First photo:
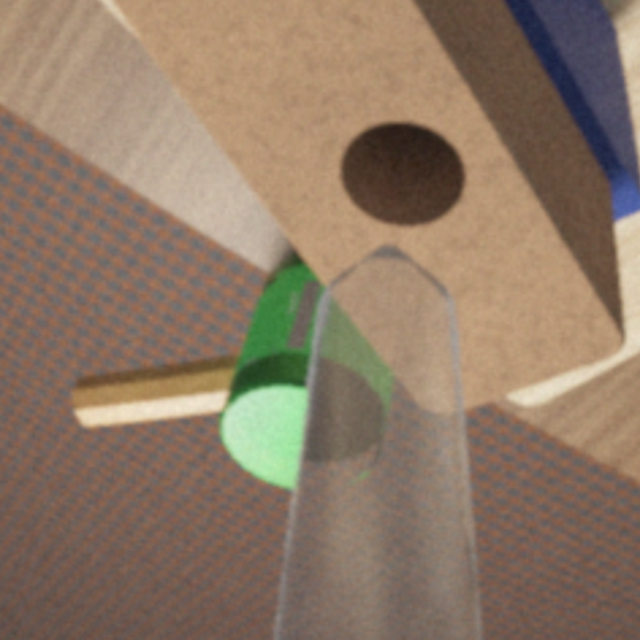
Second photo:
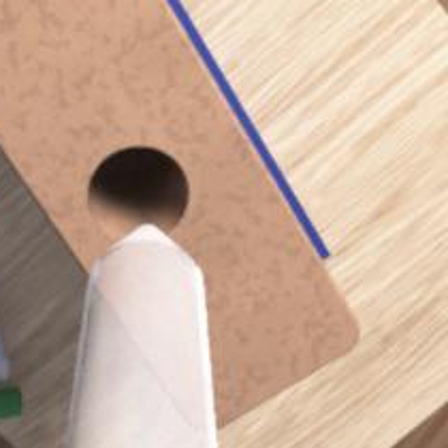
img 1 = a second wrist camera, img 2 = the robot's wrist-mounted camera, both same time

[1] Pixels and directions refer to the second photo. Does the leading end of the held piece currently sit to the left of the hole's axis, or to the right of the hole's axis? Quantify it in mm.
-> 0.3 mm left
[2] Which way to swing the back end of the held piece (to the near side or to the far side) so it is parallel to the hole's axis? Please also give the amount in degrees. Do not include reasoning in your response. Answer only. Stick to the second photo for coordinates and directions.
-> 7 degrees to the near side
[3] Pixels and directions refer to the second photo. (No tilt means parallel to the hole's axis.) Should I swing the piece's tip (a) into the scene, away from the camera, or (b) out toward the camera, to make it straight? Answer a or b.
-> a
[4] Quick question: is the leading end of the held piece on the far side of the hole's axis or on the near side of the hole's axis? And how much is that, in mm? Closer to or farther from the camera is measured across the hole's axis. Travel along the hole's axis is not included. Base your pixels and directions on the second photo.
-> 0.2 mm to the near side
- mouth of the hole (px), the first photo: (402, 175)
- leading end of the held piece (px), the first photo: (388, 257)
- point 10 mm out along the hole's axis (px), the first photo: (396, 205)
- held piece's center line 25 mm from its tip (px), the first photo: (386, 340)
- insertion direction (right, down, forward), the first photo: [0.11, -0.48, 0.87]
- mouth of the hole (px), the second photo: (138, 195)
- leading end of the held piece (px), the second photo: (146, 236)
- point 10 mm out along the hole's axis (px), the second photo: (142, 210)
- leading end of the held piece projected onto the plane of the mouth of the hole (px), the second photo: (137, 194)
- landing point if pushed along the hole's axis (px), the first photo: (404, 176)
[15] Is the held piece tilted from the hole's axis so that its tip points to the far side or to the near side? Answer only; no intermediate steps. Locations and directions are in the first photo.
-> far side
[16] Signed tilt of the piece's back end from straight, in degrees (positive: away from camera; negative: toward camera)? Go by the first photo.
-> -9°
